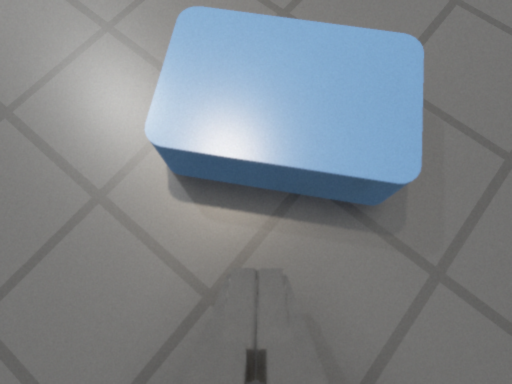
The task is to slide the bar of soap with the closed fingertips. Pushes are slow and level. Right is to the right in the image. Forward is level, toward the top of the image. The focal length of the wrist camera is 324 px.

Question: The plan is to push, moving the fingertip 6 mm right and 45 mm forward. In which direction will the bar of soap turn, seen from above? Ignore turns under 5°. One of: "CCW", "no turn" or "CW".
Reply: no turn

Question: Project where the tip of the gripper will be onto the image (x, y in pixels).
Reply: [273, 144]

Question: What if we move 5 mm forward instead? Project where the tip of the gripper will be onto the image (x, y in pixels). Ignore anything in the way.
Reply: [257, 266]
